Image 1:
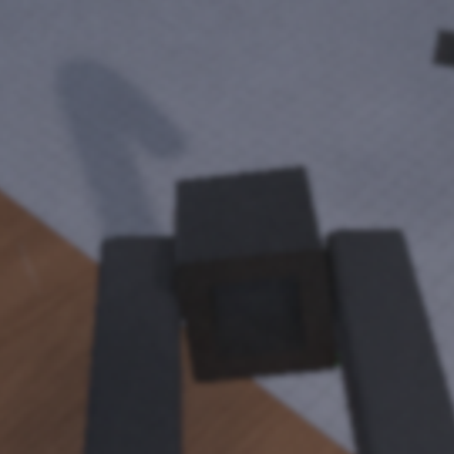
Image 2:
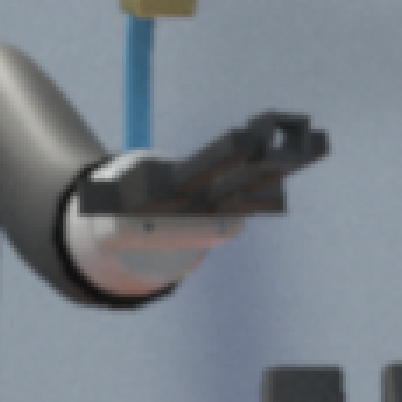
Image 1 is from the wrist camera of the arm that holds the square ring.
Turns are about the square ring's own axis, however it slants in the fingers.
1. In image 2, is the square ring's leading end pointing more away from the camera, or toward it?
toward

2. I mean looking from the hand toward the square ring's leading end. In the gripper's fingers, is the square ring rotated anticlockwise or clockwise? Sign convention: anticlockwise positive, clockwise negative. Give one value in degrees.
5.3
